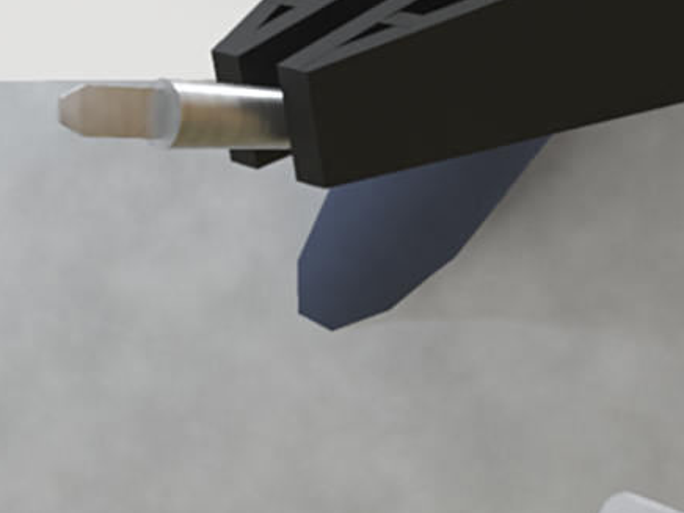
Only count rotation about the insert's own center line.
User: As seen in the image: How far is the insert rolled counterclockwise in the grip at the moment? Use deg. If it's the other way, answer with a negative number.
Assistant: 11.6
